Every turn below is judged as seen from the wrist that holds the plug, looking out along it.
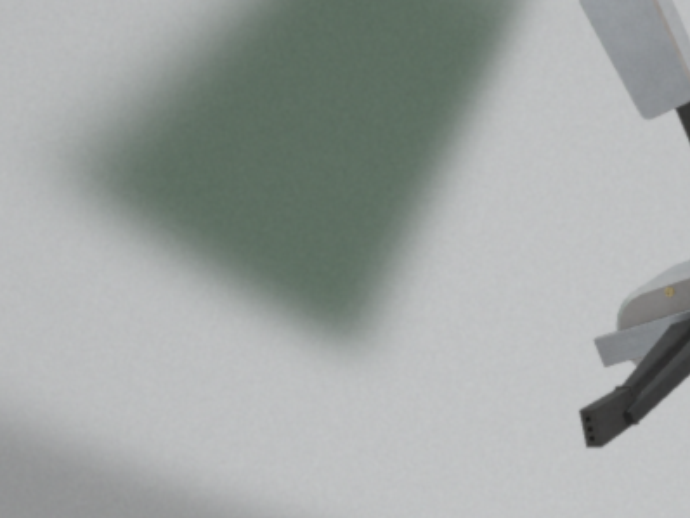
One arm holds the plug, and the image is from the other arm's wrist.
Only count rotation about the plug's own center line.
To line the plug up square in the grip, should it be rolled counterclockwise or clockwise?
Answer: clockwise
